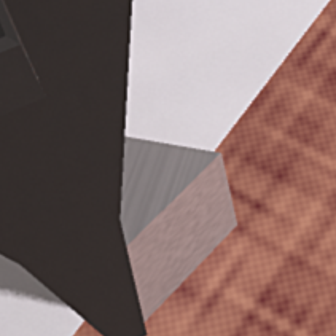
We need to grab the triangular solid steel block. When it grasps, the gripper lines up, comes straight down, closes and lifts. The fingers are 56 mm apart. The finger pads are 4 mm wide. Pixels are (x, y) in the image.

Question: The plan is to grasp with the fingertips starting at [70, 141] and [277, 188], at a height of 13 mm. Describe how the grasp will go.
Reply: The fingers miss it, and close on air.
